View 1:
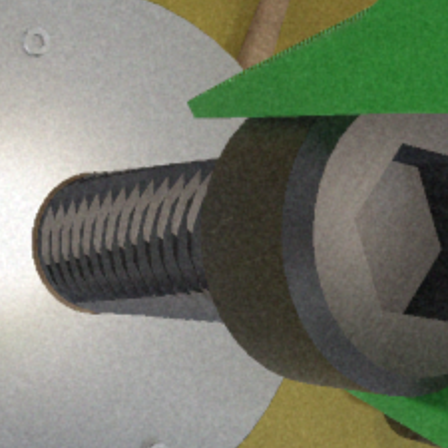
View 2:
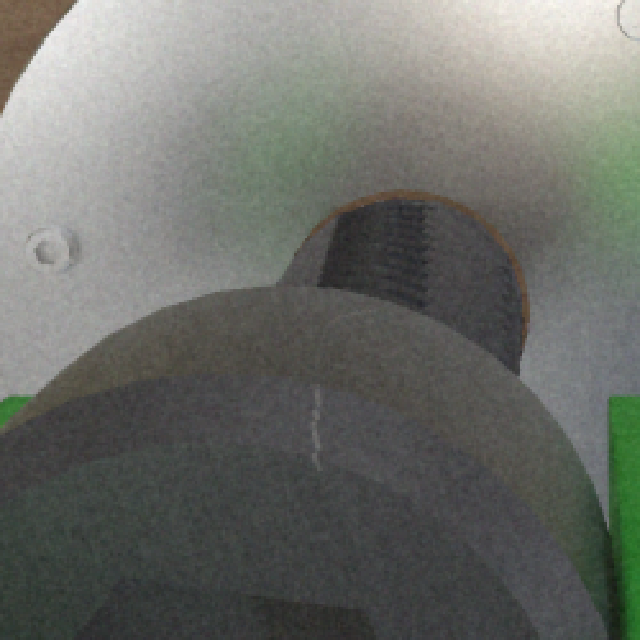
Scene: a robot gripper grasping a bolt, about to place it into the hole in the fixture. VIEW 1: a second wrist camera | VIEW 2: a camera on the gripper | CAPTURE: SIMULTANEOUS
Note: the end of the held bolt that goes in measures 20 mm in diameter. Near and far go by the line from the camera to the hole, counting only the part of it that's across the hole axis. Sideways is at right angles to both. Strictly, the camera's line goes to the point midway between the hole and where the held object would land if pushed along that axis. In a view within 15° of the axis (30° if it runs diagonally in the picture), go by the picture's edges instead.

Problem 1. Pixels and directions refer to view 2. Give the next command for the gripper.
It's lined up and straight, so guide it straight in.
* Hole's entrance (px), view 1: [96, 243]
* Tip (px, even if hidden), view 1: [97, 243]
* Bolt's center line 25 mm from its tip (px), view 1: [188, 240]
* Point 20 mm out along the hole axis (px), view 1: [166, 241]
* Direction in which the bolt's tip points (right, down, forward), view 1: [-0.52, -0.03, 0.85]
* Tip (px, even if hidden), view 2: [405, 313]
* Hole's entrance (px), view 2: [405, 312]
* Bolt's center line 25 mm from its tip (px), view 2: [366, 412]
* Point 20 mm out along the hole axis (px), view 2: [376, 387]
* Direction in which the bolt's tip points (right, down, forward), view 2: [0.00, -0.12, 0.99]
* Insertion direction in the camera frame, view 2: [0.00, -0.12, 0.99]
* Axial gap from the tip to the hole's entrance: 0.3 mm
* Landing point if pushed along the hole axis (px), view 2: [405, 312]
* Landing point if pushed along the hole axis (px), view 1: [96, 243]
